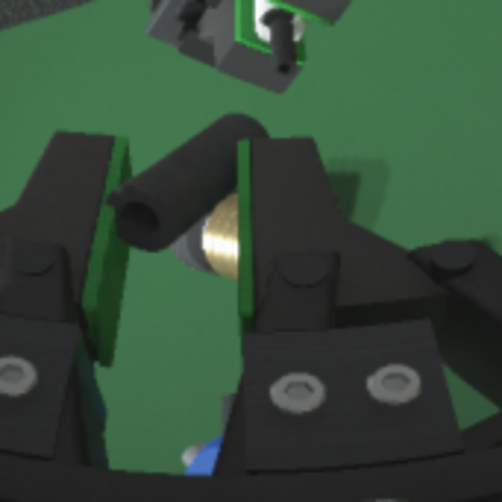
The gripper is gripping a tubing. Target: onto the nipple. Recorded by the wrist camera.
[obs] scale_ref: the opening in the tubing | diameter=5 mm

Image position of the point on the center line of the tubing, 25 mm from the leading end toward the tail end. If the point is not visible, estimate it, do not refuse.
[158, 205]
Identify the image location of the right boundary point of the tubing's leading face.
[271, 142]
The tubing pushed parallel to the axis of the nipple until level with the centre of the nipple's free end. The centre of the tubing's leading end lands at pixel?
[240, 59]
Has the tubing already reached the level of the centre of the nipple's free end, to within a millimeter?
No
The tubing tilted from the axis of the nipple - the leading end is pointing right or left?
Right
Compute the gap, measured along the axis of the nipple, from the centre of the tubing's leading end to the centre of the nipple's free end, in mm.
20.9 mm
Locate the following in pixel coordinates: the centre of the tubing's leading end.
[241, 139]
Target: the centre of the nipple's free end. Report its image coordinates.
[285, 68]
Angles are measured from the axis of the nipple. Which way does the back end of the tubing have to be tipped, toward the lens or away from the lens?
Away from the lens
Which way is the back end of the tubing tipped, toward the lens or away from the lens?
Toward the lens
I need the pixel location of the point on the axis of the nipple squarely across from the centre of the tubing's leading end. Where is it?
[293, 148]
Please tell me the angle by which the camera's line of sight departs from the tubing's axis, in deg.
32°
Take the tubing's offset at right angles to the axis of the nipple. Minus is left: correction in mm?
7.4 mm
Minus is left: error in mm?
-7.4 mm
